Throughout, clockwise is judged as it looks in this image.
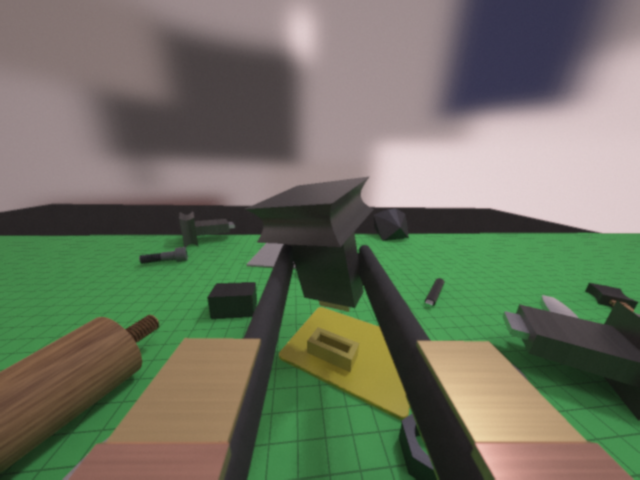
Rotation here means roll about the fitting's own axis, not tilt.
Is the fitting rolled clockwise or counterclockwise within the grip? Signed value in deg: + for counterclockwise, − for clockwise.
-30

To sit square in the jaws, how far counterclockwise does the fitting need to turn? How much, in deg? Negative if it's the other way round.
30
